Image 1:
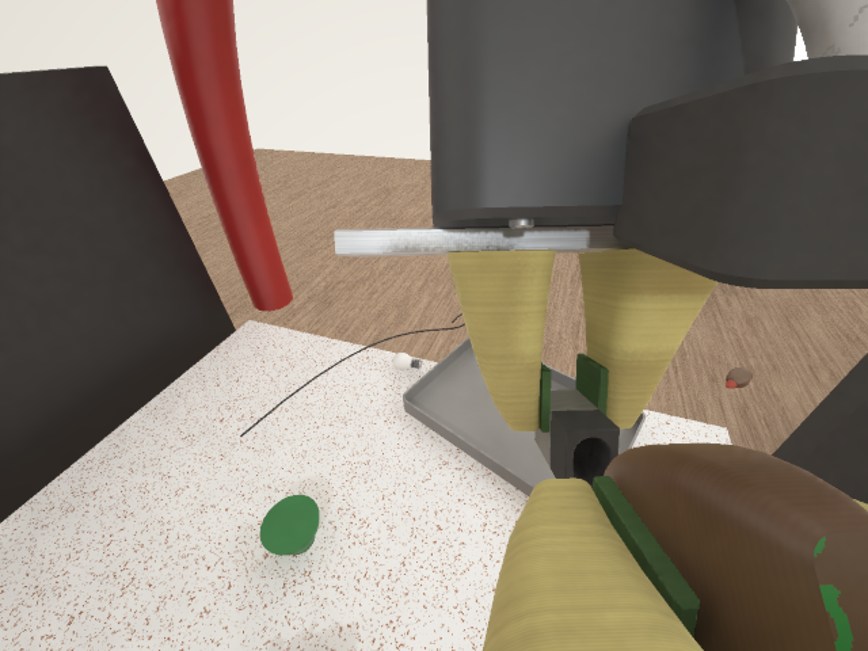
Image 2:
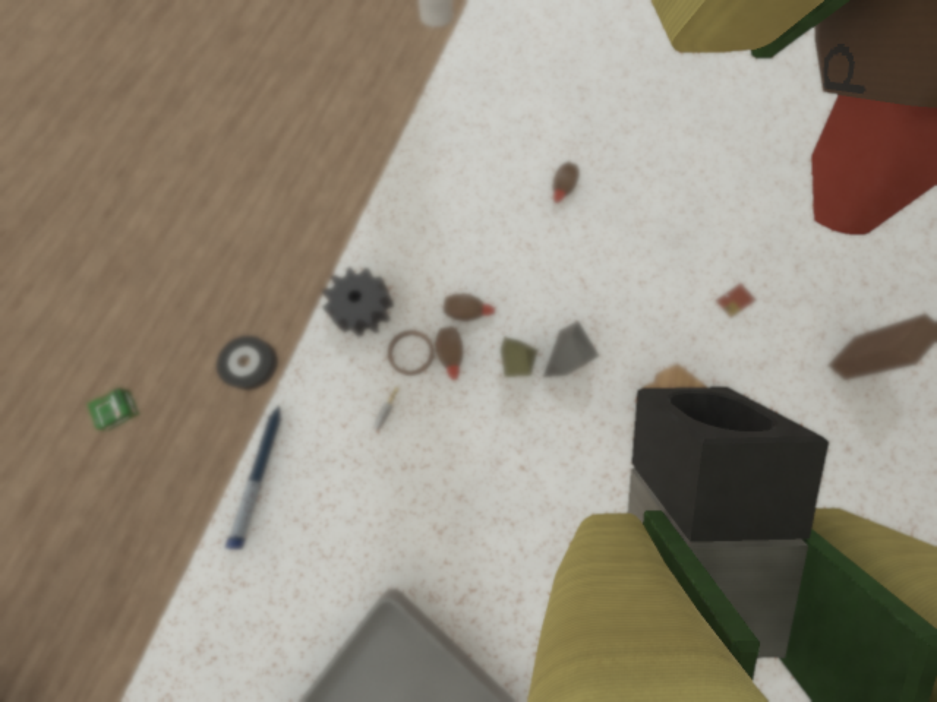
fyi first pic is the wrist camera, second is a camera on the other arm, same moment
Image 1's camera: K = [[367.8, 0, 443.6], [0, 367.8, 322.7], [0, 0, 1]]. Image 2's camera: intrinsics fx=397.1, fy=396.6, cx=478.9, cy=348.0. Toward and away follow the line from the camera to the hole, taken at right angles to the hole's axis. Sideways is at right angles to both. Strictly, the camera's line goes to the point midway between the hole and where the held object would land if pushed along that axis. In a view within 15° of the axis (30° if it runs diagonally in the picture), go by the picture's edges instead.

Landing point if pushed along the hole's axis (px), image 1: (562, 447)
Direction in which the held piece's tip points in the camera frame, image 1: [-0.03, 0.27, 0.96]
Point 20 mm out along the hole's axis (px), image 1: (639, 522)
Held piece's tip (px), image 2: (840, 225)
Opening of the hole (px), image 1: (592, 461)
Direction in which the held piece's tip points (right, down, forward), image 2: [0.03, 0.79, 0.62]
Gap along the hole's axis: 19.7 mm
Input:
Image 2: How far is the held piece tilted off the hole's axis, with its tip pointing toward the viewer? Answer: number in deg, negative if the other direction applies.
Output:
-20.6
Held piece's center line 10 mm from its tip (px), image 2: (907, 101)
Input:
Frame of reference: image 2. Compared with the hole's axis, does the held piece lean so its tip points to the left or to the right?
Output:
Left
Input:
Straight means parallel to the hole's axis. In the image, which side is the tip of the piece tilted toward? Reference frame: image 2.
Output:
Left
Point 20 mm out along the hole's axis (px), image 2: (742, 226)
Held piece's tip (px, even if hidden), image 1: (600, 502)
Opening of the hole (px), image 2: (717, 408)
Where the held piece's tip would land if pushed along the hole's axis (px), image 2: (803, 420)
